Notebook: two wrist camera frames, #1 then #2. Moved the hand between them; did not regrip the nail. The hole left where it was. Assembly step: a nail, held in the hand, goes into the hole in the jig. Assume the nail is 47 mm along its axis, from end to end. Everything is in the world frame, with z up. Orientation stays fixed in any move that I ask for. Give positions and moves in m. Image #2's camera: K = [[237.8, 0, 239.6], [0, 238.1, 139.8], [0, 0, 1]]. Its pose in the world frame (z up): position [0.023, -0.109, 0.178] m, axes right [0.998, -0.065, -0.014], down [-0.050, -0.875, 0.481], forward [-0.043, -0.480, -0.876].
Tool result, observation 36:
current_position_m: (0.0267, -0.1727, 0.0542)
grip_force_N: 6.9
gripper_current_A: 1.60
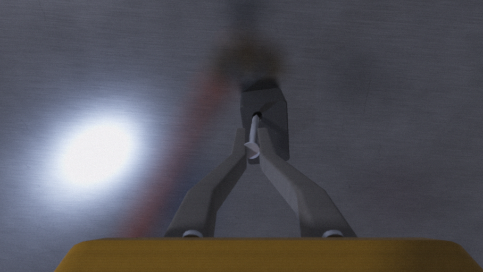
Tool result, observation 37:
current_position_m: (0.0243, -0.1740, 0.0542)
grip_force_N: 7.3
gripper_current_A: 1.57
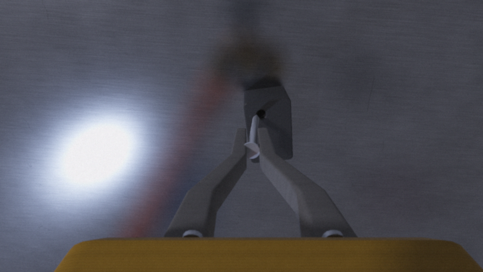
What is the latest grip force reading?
7.3 N
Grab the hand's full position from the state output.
(0.0243, -0.1740, 0.0542)
